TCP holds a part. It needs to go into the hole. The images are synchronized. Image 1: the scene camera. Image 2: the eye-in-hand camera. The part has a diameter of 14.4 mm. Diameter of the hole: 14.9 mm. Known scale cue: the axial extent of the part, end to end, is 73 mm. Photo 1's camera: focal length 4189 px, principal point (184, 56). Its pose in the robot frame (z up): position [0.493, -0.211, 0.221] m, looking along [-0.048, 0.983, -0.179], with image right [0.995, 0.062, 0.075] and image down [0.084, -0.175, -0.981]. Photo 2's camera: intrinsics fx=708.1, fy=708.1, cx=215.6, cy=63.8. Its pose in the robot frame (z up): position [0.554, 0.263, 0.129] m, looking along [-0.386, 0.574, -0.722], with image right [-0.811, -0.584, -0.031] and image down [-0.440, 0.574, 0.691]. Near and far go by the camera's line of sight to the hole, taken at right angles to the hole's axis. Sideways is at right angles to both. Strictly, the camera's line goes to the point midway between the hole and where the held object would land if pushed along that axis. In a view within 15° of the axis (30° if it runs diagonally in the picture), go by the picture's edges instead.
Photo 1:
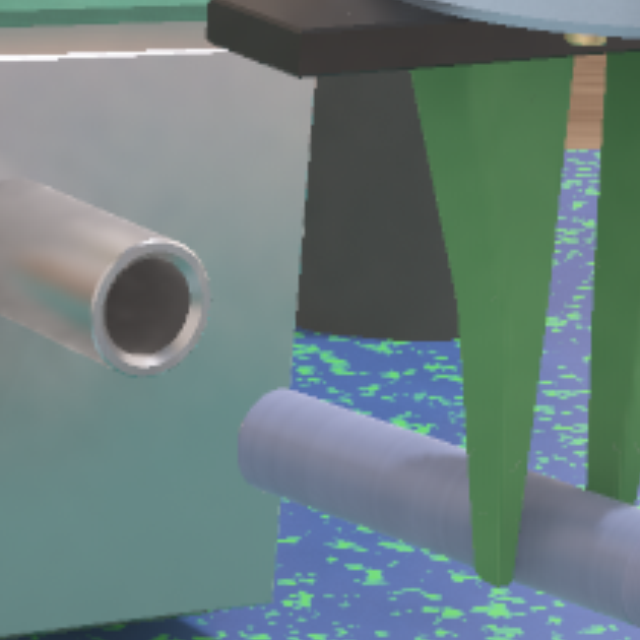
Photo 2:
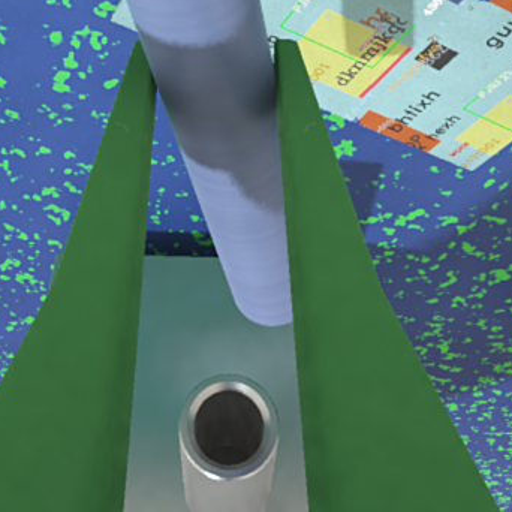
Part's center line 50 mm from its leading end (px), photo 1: (533, 530)
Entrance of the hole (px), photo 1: (152, 309)
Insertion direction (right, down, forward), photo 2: [0.00, 0.72, 0.69]
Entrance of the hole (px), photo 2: (229, 424)
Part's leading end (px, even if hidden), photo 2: (275, 291)
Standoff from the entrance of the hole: 43 mm
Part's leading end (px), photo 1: (264, 435)
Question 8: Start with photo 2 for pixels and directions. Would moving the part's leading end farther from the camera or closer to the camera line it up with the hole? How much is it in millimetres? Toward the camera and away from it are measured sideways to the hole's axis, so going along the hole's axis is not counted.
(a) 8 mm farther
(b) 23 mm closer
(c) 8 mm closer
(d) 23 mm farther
c
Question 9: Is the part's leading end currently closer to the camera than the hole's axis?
No
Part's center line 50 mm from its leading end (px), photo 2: (220, 94)
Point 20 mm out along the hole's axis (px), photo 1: (225, 342)
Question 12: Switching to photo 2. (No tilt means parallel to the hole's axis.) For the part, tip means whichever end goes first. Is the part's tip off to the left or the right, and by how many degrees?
The right, 11°
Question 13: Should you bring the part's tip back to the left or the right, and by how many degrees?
The left, 11°
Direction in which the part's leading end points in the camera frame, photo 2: [0.20, 0.71, 0.67]
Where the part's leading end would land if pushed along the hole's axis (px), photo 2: (264, 390)
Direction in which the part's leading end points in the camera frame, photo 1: [-0.69, -0.18, 0.70]
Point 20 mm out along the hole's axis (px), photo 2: (230, 384)
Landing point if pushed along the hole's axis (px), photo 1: (105, 358)
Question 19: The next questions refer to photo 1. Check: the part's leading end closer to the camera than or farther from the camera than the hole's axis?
Closer
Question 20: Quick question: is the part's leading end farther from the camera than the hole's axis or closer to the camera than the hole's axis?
Closer
